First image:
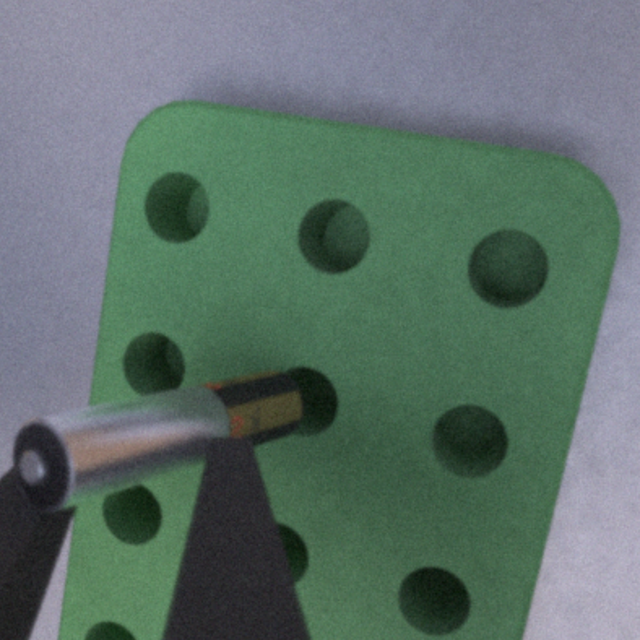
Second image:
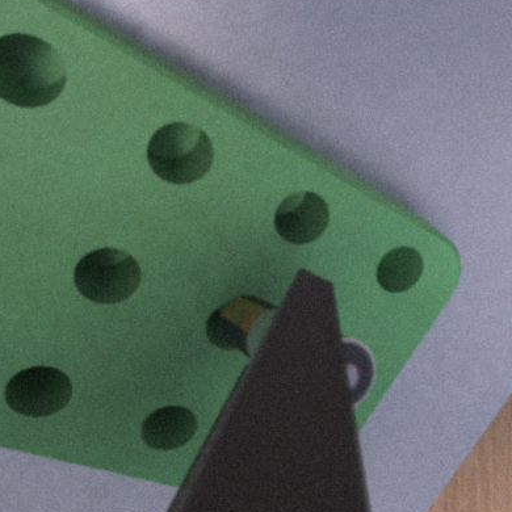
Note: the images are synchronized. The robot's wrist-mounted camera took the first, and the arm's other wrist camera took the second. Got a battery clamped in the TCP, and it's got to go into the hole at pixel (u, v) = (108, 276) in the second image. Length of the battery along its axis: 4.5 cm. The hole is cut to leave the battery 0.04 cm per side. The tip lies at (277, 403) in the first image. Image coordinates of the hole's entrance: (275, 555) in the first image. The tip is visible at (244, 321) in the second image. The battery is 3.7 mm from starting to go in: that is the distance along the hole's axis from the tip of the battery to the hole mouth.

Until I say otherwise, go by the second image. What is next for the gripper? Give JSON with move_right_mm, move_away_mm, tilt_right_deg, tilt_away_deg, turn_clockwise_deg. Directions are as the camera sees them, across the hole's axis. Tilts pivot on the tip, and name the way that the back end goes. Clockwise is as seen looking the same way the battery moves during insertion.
{"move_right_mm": -21.4, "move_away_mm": -14.5, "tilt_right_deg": -10, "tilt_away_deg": 16, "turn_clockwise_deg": 0}
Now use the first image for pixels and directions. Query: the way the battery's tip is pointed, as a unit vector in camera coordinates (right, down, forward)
[0.58, -0.10, 0.81]
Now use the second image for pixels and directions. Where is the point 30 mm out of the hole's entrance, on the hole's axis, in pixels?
(114, 365)
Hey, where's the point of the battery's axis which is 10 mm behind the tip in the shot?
(261, 330)
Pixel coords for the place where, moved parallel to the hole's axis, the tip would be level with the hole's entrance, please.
(240, 312)
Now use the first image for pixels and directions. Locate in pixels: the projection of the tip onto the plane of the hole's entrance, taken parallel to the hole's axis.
(284, 399)
